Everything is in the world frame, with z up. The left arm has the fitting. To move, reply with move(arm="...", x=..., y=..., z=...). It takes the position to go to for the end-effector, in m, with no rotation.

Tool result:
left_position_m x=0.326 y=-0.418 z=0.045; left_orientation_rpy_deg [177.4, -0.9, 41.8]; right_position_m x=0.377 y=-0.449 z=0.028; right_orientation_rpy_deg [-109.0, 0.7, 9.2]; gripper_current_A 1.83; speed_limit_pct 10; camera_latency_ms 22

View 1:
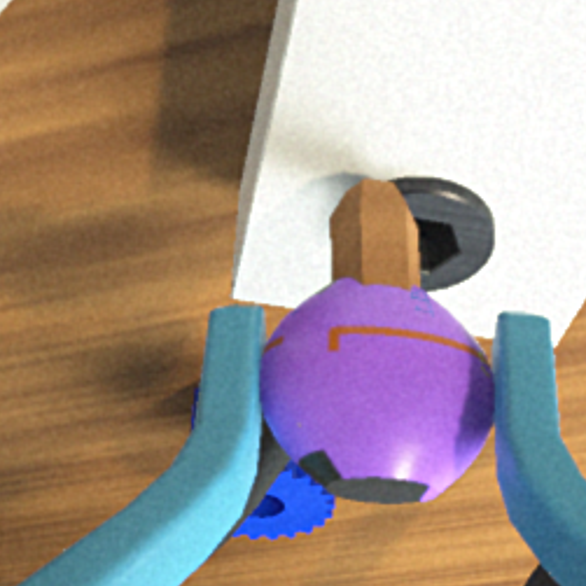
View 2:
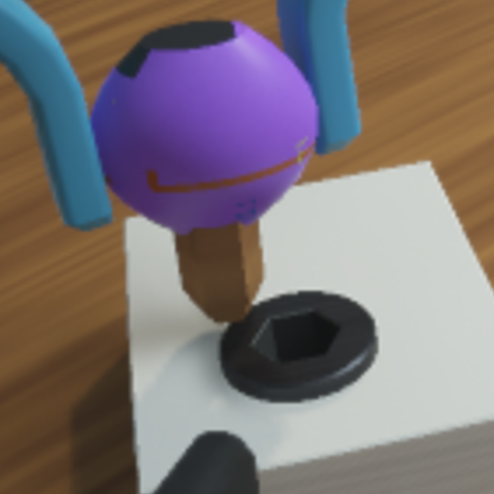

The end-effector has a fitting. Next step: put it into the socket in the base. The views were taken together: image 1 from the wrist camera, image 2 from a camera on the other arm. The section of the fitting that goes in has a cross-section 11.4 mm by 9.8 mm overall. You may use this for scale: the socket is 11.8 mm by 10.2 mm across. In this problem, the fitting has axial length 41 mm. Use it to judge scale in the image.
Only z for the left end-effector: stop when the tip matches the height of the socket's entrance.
move(arm="left", x=0.326, y=-0.418, z=0.044)

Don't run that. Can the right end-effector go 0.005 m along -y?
move(arm="right", x=0.377, y=-0.454, z=0.028)
